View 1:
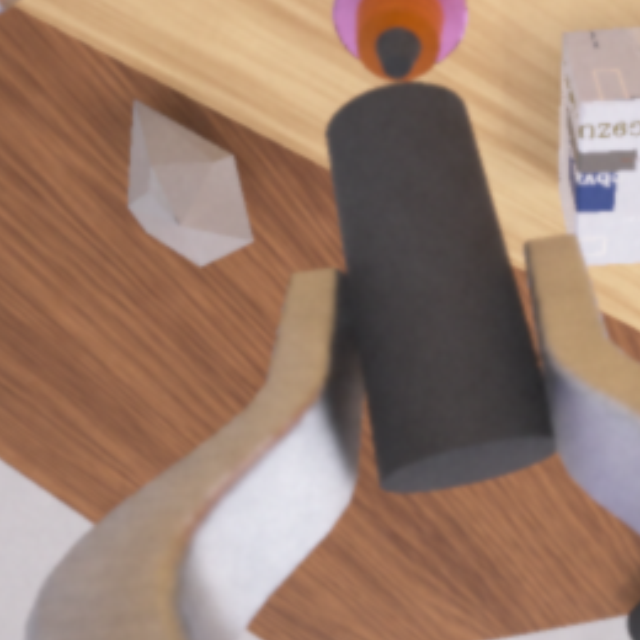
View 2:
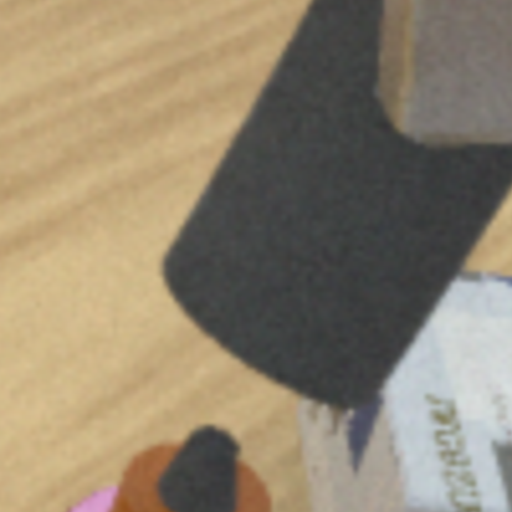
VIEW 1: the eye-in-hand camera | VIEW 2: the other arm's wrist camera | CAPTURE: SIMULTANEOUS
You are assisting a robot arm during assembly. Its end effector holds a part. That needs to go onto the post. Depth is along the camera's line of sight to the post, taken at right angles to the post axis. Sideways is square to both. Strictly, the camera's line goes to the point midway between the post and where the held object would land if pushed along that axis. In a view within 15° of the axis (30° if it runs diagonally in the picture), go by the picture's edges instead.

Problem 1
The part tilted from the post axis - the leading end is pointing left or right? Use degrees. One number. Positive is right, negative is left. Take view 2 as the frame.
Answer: -15

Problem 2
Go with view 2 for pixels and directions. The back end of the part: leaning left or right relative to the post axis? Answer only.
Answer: Right

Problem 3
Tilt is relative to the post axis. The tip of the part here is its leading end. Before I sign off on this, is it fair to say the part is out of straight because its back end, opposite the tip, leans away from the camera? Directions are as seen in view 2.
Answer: Yes

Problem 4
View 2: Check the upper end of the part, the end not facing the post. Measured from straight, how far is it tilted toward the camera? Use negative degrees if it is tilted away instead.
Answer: -16°
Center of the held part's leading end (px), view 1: (396, 124)
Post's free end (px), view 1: (397, 67)
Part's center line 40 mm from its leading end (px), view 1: (462, 426)
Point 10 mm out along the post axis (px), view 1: (394, 108)
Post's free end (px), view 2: (214, 443)
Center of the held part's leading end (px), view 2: (268, 330)
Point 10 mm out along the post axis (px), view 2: (244, 345)
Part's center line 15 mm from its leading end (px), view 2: (370, 165)
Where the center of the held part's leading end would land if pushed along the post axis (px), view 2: (232, 444)
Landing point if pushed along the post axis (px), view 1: (399, 76)
